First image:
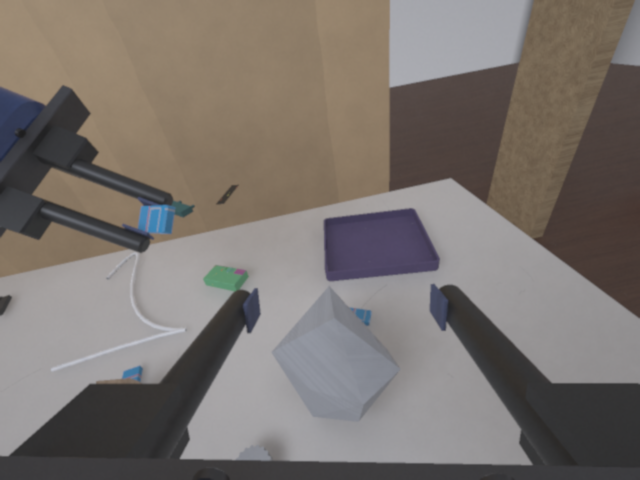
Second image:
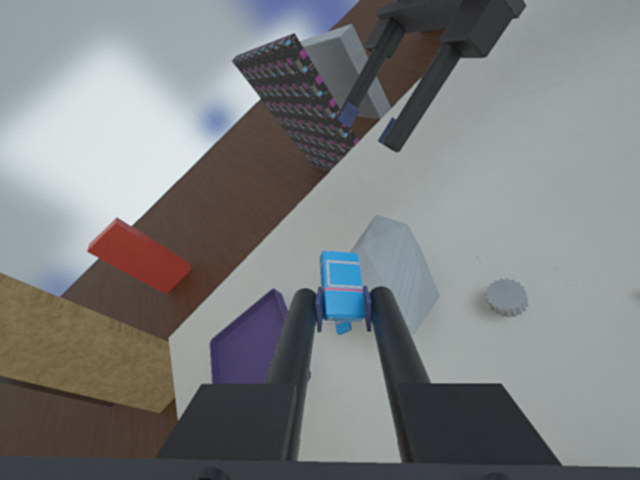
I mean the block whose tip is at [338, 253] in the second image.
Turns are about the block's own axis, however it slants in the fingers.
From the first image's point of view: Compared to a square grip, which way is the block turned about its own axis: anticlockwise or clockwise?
Anticlockwise
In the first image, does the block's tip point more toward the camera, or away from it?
Toward
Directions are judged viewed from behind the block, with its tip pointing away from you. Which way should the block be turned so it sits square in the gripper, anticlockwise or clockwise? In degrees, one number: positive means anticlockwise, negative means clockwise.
+18.4
